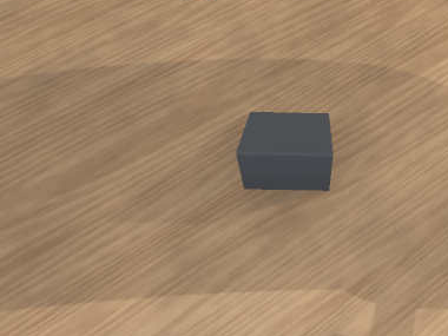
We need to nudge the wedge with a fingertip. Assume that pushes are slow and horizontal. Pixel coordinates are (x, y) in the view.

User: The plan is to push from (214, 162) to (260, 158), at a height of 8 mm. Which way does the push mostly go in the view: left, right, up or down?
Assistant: right

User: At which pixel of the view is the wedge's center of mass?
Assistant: (287, 150)

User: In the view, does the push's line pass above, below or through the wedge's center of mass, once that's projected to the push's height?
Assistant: Through it

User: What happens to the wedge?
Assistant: It slides along with almost no turn.
